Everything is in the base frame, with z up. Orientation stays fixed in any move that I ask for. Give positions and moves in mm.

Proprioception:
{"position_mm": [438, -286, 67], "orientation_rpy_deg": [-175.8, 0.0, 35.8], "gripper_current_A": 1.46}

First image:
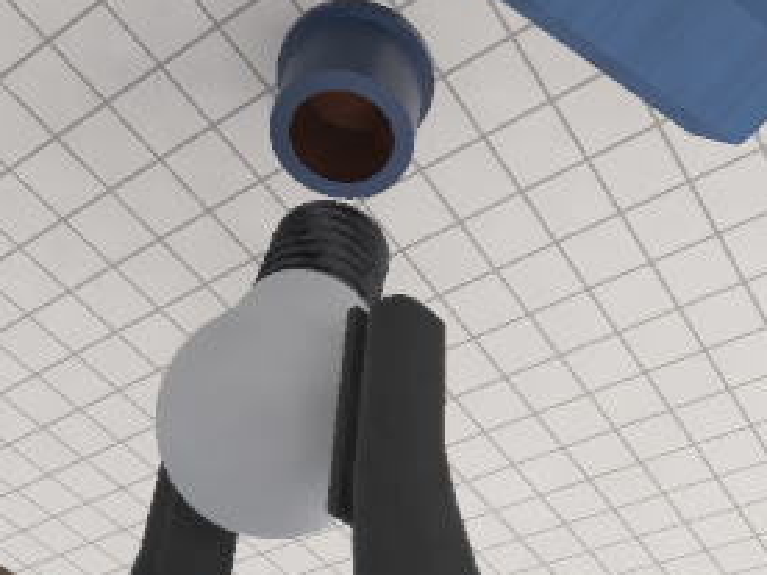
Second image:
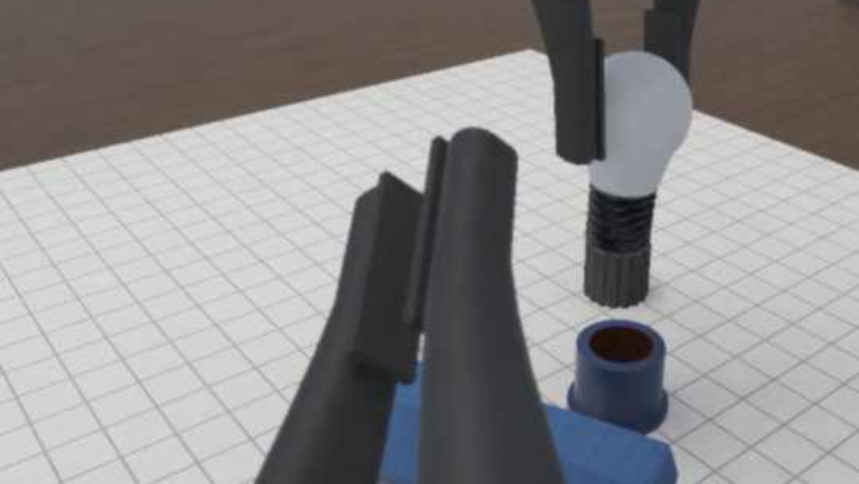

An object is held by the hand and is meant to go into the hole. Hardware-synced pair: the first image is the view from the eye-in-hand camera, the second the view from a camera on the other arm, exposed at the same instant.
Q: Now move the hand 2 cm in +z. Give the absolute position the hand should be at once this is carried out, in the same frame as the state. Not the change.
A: [438, -286, 87]
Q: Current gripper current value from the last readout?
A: 1.46 A
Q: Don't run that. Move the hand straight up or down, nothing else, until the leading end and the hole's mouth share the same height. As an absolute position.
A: [438, -286, 33]
